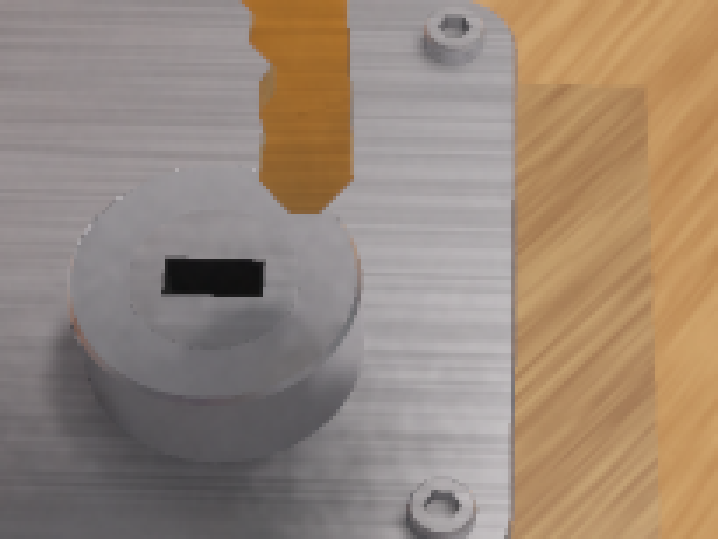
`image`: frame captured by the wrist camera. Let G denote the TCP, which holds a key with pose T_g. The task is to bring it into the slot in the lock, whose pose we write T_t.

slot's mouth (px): (213, 278)
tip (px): (304, 197)
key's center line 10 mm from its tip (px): (295, 76)
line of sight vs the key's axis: 43 degrees
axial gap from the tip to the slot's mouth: 8.8 mm
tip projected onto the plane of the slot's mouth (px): (311, 287)
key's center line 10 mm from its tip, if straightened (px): (295, 76)

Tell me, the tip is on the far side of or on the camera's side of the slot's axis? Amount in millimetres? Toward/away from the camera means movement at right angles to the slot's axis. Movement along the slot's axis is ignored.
camera's side, 1.7 mm

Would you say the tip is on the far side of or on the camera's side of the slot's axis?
camera's side

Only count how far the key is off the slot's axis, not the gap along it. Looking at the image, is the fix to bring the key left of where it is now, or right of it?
The fix is to bring it left.

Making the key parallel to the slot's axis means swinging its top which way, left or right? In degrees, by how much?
0 degrees
